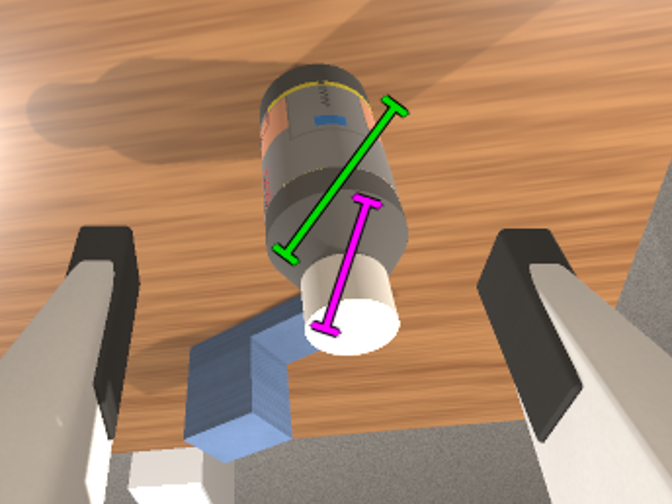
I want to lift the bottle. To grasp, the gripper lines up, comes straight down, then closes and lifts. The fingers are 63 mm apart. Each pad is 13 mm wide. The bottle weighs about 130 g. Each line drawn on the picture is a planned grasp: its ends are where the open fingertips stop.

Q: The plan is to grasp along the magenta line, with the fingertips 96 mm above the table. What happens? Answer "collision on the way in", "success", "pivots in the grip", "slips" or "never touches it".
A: success
